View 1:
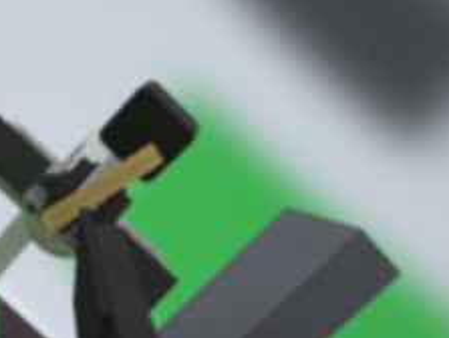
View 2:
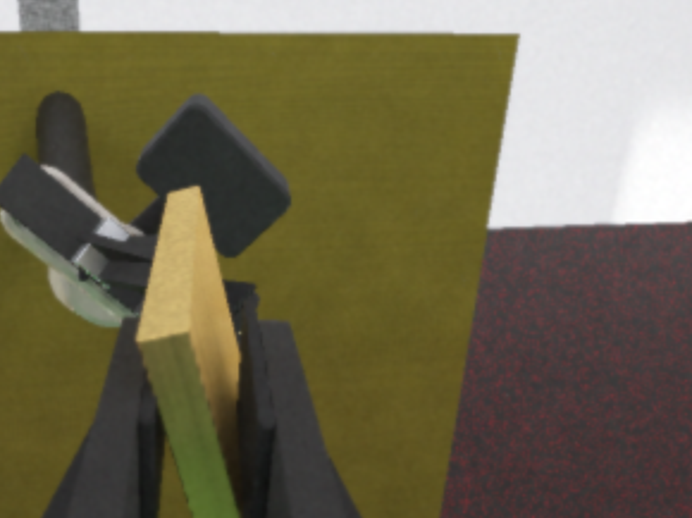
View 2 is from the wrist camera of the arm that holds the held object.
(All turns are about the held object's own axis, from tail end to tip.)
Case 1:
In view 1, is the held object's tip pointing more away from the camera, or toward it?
toward
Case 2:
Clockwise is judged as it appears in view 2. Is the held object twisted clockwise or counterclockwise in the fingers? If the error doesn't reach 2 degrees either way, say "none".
counterclockwise
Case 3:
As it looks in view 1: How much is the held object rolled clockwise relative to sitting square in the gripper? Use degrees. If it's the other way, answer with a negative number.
15
